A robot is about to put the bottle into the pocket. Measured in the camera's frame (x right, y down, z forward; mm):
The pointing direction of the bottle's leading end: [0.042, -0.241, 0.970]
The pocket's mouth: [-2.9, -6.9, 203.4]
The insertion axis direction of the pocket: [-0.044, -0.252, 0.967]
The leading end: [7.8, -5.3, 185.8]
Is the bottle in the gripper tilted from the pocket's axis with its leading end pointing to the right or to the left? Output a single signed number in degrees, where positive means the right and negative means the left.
5
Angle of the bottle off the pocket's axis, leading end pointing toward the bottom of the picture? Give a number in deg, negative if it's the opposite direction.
1
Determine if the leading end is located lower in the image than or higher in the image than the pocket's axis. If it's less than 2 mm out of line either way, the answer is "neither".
higher
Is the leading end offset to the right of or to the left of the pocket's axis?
right
